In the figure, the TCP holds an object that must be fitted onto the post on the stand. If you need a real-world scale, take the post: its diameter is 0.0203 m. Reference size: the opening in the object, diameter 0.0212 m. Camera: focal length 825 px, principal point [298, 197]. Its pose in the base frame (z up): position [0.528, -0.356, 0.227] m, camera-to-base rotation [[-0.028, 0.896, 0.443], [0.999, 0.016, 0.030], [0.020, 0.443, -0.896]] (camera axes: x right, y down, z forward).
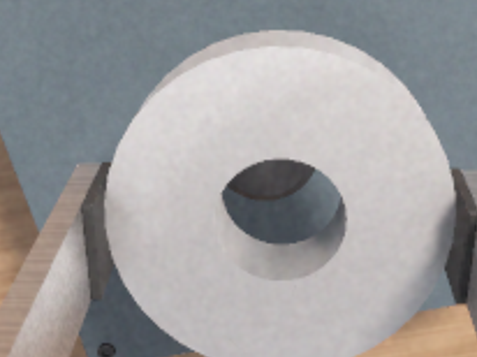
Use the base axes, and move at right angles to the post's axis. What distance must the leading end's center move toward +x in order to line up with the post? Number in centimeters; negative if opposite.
-0.2
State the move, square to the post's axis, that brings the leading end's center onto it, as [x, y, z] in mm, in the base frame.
[-2.0, -3.1, 0.0]
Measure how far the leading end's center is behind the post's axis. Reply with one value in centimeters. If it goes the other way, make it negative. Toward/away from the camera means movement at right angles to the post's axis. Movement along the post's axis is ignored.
0.2
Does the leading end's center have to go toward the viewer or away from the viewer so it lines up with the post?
Toward
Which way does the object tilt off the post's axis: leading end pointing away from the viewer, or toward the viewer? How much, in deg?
Away, 5°
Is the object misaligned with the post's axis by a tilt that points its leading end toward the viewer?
No
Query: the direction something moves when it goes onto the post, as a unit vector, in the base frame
[0.00, 0.00, -1.00]
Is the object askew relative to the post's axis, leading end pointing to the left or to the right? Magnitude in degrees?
Right, 1°
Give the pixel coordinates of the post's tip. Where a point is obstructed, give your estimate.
[264, 156]
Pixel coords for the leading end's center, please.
[281, 189]
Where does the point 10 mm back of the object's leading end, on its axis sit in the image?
[280, 211]
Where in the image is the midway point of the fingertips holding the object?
[280, 209]
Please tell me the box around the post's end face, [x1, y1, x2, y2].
[221, 115, 308, 196]
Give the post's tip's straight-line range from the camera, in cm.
15.4 cm
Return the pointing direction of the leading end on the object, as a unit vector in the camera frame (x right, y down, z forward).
[-0.01, -0.36, 0.93]
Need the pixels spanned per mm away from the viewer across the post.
4.9
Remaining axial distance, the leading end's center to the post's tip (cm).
1.0 cm
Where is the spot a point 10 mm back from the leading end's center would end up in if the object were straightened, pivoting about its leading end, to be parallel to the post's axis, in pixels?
[281, 216]
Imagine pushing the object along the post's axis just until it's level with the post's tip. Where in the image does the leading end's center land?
[281, 166]
